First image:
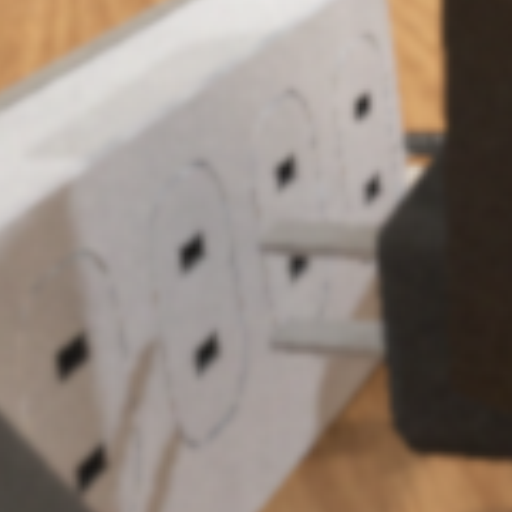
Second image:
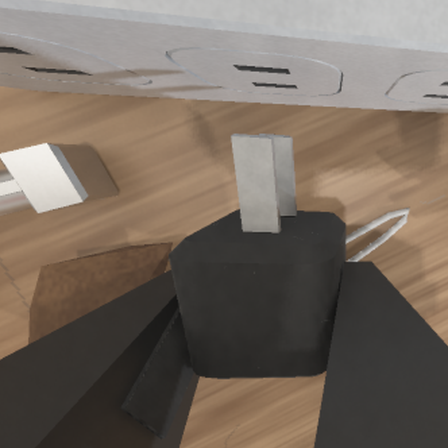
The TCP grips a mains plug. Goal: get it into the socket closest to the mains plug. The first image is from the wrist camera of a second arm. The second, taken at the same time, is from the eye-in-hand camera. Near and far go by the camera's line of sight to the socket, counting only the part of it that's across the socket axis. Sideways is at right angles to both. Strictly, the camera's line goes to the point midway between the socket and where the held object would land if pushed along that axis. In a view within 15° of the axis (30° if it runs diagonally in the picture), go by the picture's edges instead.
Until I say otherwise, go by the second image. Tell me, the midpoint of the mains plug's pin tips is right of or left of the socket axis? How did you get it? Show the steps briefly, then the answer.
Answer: Tip at (265, 134), socket at (269, 78)
Gap along the axis ≈ 10.0 mm
Pushed straight in, it lands at (258, 74)
Its miss has a component of 11.3 px left
Scale that way ≈ 6.1 px/mm
Offset = 11.3 / 6.1 = 1.9 mm
Answer: left

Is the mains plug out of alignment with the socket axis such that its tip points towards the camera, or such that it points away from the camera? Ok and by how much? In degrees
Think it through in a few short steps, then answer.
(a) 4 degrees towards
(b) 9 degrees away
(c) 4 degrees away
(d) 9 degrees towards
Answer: If it were straight, the mains plug would be seen about 87° from end-on
It's seen about 91° from end-on
Its rear end leans 91 - 87 = 4° away from the camera, so its tip points towards the camera
Answer: a

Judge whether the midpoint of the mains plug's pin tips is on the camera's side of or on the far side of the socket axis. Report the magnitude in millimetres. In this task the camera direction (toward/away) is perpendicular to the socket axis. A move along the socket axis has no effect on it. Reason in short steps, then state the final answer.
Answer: The second image: tip at (265, 134), socket at (269, 78)
The first image: tip at (271, 285), socket at (199, 304)
Let g be the gap along the axis, d the offset away from the second image's camera, and s the offset to the right in the second image
s ≈ -1.9 mm
In the second image it looks 9.4 mm out along the axis: 0.98 g + 0.19 d = 9.4
In the first image it looks -1.9 mm across the axis (down is positive): 0.99 d - 0.16 s = -1.9
Solving: g = 10.0 mm, d = -2.2 mm
Answer: camera's side, 2.2 mm

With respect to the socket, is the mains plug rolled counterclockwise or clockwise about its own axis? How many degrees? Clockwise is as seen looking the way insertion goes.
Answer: counterclockwise, 8 degrees

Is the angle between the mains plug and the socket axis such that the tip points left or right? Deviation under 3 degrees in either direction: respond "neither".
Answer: neither
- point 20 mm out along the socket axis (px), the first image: (359, 300)
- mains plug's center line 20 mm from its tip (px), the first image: (436, 296)
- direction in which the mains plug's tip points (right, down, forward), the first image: [-0.93, -0.07, 0.36]
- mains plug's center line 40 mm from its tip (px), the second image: (281, 320)
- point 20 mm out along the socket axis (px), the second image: (281, 188)
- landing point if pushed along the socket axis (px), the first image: (192, 287)

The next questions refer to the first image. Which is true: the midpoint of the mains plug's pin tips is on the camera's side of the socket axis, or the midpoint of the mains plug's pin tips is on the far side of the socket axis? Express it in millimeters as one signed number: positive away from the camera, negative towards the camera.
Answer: -2.2

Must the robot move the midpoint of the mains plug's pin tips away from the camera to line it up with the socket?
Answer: yes

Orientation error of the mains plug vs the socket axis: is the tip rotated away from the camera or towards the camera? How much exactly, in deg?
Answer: away, 1 degree
